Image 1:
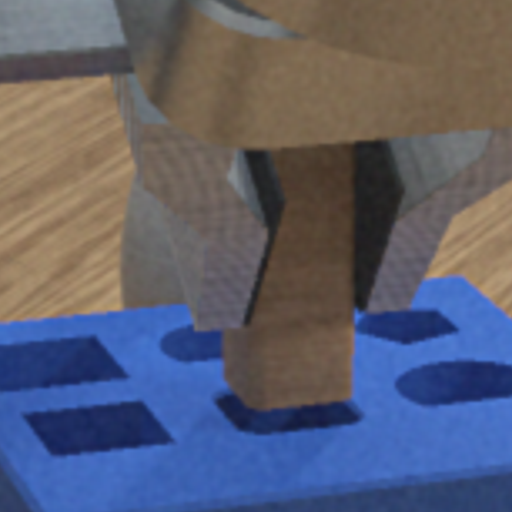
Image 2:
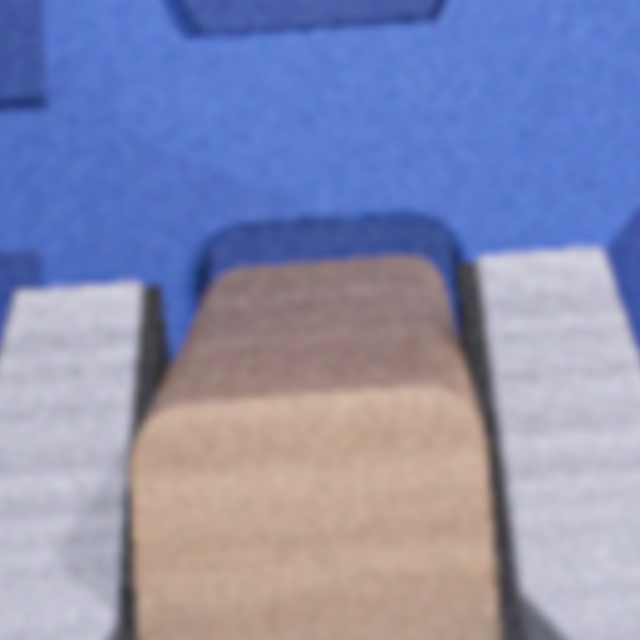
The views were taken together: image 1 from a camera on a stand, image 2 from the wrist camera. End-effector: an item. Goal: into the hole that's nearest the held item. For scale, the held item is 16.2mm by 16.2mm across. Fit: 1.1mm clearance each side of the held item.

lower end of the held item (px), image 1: (287, 386)
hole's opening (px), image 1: (287, 406)
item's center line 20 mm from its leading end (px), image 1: (288, 256)
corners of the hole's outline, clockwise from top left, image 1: (208, 392), (326, 379), (367, 421), (245, 435)
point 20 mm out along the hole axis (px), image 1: (287, 276)
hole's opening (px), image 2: (332, 365)
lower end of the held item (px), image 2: (329, 387)
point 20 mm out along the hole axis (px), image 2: (328, 429)
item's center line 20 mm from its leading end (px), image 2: (324, 457)
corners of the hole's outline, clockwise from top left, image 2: (189, 235), (457, 215), (478, 496), (204, 518)
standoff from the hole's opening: 3 mm
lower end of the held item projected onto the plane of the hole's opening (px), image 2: (330, 377)
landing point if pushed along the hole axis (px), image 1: (287, 408)
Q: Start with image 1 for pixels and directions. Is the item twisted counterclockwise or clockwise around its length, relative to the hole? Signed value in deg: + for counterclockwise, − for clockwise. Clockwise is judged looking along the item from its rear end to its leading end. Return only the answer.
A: 0
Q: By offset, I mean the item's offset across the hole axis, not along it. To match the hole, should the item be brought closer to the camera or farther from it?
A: Farther
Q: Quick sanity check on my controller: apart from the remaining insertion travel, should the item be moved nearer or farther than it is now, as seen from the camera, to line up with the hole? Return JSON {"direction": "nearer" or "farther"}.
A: {"direction": "farther"}
